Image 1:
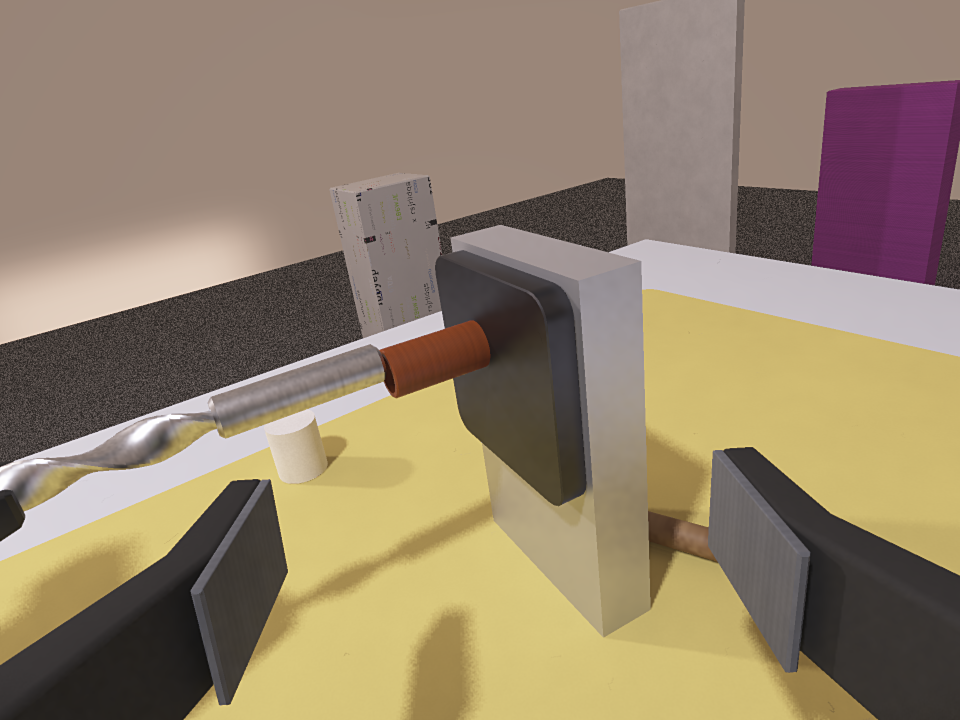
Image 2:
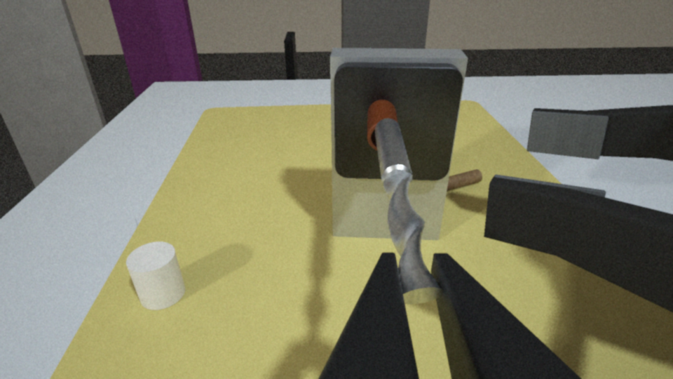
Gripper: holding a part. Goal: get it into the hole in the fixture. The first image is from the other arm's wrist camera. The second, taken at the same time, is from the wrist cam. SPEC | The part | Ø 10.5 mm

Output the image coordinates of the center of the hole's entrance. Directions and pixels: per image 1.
(386, 374)

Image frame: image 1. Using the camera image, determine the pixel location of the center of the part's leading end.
(379, 361)

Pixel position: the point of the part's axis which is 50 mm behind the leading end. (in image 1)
(179, 431)

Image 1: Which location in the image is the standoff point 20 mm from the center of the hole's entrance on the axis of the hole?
(314, 398)

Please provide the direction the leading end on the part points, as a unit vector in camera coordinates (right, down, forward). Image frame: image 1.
[0.86, -0.31, 0.41]

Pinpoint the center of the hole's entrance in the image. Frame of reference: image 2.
(383, 137)

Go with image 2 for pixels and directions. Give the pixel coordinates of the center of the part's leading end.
(387, 129)

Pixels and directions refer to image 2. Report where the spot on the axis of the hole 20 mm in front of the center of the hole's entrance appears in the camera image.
(384, 159)

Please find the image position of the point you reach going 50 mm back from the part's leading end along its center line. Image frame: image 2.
(399, 191)

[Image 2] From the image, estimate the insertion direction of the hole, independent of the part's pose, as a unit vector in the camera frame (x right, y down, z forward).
[0.06, -0.53, 0.85]

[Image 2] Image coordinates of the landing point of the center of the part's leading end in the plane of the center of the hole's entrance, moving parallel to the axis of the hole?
(386, 127)

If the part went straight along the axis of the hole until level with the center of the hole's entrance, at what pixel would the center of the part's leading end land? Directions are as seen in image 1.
(385, 360)

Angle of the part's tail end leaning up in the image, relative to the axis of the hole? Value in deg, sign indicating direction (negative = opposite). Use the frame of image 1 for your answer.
-1

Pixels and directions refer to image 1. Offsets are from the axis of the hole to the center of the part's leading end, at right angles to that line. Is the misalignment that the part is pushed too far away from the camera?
No

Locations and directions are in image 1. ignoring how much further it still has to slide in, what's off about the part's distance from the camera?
it's too close

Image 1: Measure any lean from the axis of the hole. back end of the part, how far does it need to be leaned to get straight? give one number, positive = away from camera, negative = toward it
+2°

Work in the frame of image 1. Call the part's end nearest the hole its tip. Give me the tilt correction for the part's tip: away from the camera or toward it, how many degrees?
Toward the camera, 2°
